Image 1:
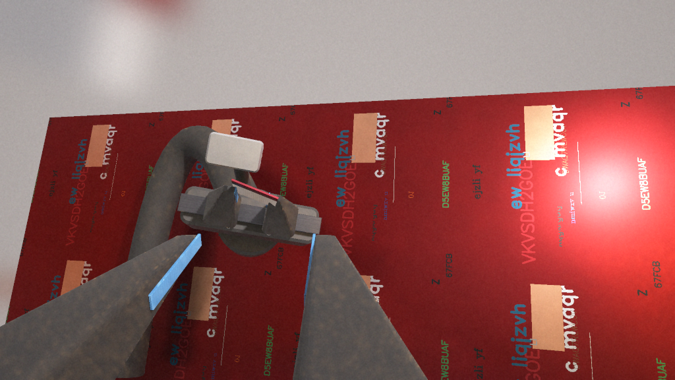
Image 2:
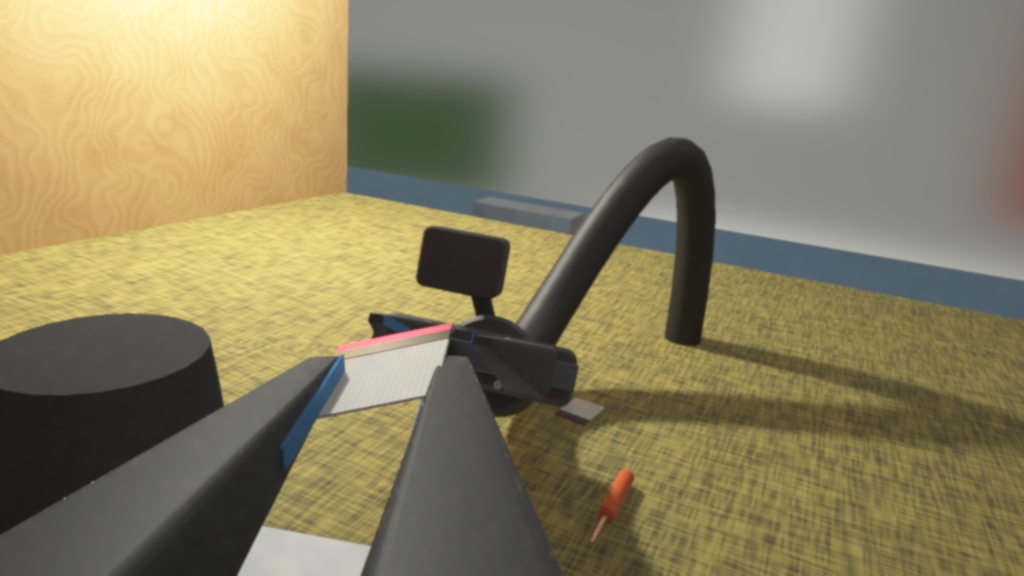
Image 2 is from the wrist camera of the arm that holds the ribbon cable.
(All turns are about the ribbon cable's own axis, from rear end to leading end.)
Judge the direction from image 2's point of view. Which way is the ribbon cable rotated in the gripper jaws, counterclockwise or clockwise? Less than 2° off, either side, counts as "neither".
counterclockwise
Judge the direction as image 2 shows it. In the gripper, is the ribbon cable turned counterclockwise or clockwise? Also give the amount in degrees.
12° counterclockwise
